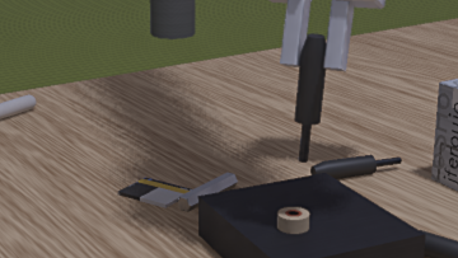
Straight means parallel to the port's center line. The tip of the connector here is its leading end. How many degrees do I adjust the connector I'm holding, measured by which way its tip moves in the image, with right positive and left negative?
4°
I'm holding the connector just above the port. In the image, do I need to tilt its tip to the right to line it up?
Yes
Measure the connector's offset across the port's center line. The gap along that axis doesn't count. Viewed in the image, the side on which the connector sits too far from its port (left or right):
Right
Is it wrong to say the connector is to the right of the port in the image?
No
